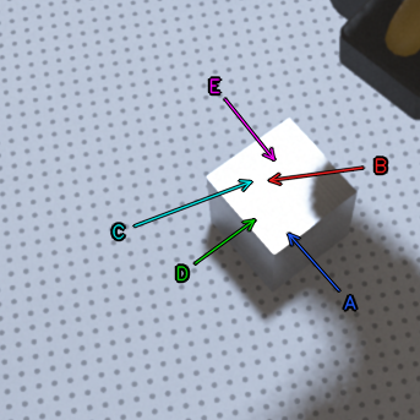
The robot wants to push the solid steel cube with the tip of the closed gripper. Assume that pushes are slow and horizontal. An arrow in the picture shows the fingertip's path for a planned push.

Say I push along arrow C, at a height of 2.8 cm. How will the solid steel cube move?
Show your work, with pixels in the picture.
The push goes from (134, 226) to (250, 181).
In the picture, it goes mostly right.
The center of mass is at (280, 207).
The push's line passes above the center of mass.
Pushing right, above the center of mass, turns it clockwise.
Answer: It slides, and turns clockwise by about 25° (seen from above).
